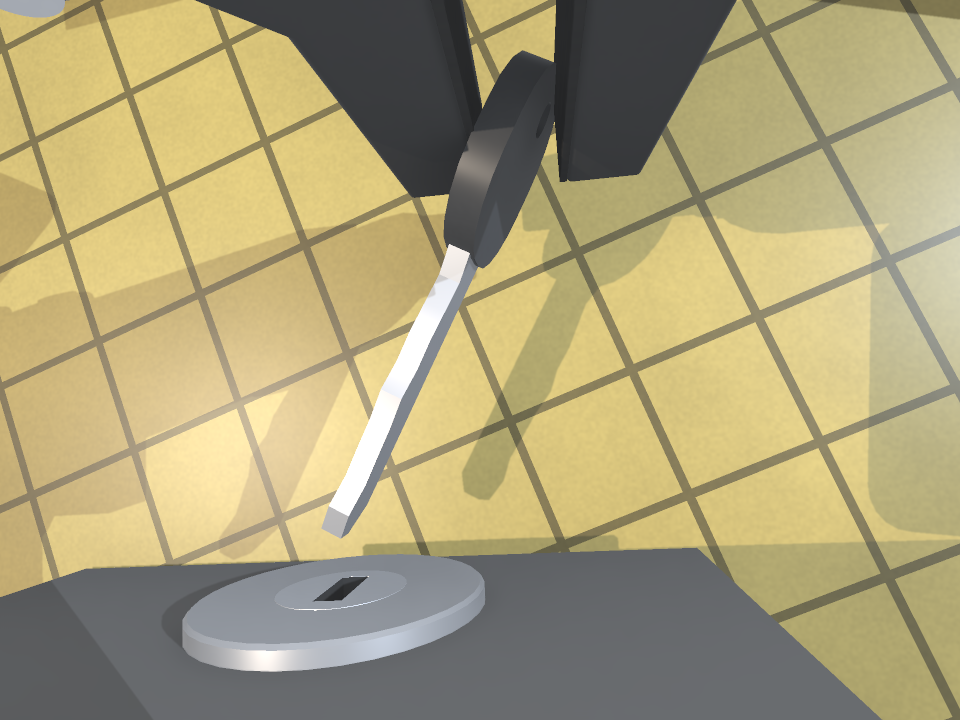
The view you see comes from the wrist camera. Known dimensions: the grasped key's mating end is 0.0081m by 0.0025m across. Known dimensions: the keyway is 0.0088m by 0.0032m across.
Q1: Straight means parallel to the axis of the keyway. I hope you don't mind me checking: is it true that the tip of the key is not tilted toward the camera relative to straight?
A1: Yes
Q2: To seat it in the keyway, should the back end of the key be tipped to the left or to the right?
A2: left
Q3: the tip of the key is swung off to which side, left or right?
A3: left
